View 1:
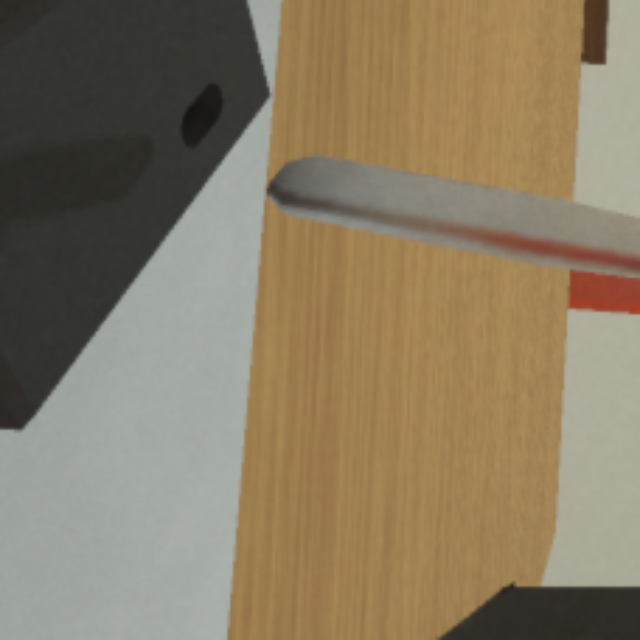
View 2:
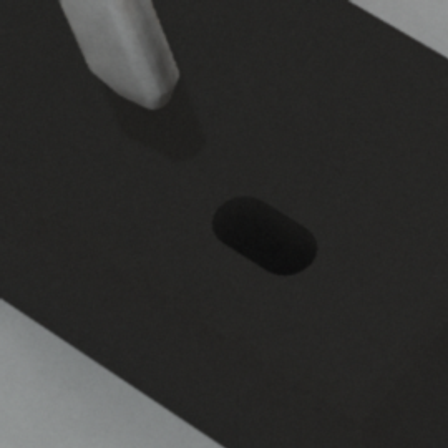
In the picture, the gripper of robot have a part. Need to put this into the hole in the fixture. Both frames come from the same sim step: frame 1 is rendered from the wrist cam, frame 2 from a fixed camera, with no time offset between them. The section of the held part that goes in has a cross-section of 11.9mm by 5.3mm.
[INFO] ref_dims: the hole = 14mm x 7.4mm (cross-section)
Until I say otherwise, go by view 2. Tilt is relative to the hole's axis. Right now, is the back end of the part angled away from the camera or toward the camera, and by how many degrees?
Away from the camera, 7 degrees

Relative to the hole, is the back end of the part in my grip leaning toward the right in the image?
No

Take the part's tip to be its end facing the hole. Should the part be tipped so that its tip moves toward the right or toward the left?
Its tip should move toward the left.

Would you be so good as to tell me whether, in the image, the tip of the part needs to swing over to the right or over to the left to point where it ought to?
It needs to swing 6° over to the left.

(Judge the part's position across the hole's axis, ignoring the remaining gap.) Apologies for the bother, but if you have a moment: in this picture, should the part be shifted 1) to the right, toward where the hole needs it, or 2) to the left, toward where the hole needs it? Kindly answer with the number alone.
1

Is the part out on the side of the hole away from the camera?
Yes

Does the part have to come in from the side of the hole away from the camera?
Yes

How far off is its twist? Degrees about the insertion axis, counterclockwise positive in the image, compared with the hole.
+2

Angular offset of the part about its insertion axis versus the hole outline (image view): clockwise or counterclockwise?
counterclockwise
